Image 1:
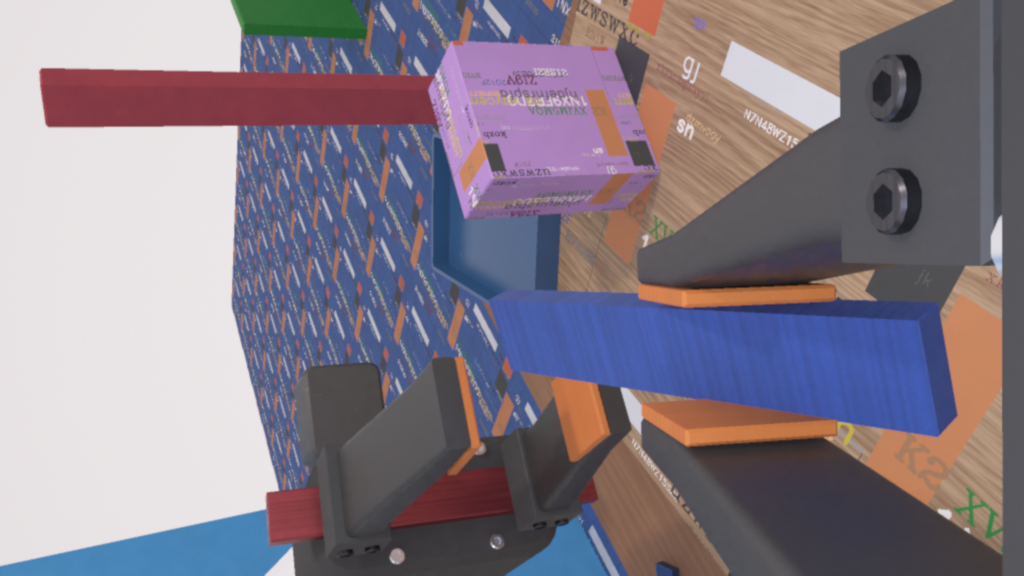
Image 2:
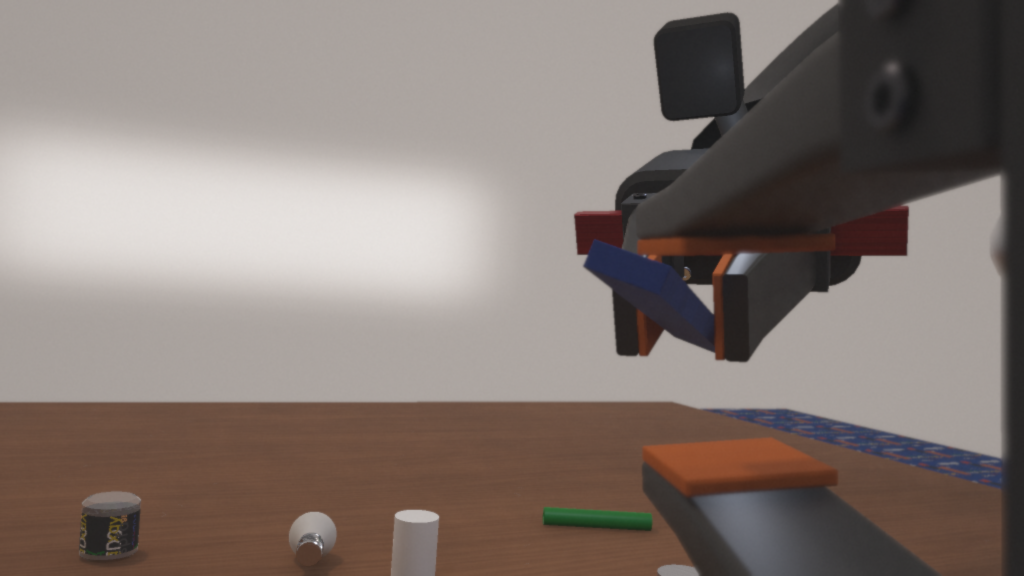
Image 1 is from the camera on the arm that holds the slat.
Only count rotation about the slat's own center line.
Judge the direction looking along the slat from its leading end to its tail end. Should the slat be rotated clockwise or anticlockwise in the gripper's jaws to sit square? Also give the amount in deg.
19 degrees anticlockwise

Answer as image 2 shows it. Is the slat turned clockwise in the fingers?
yes
